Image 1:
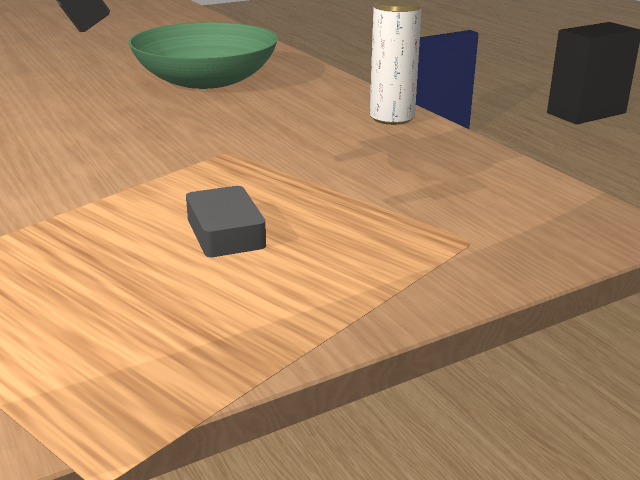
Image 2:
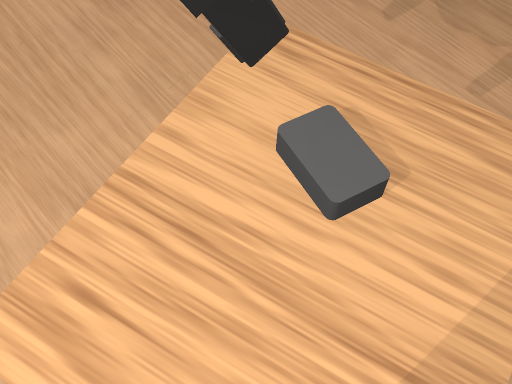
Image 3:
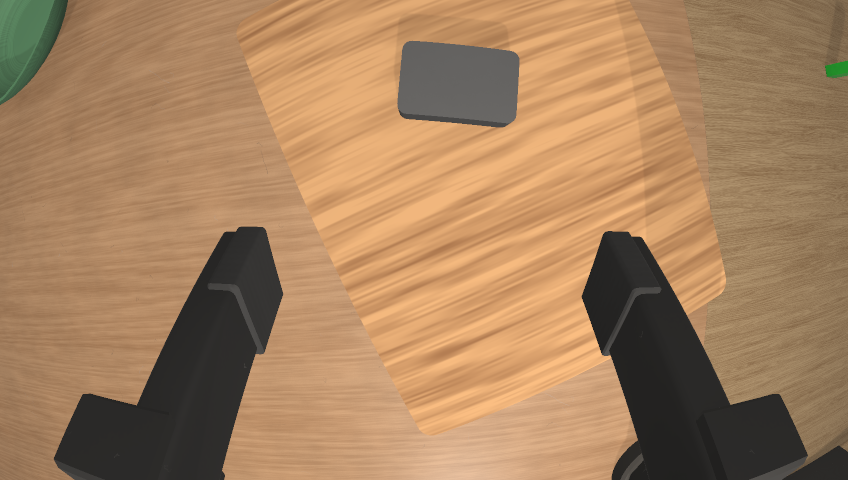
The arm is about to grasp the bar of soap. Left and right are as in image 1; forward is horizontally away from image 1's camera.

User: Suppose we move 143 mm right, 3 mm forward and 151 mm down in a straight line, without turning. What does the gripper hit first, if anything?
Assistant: Nothing
